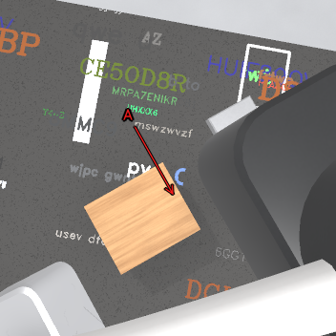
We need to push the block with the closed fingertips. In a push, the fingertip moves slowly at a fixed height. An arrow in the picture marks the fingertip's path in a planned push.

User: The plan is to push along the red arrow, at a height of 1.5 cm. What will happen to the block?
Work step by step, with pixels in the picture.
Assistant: The push goes from (134, 126) to (172, 193).
In the picture, it goes mostly down.
The center of mass is at (141, 216).
The push's line passes right of the center of mass.
Pushing down, right of the center of mass, turns it clockwise.
Answer: It slides, and turns clockwise by about 35° (seen from above).
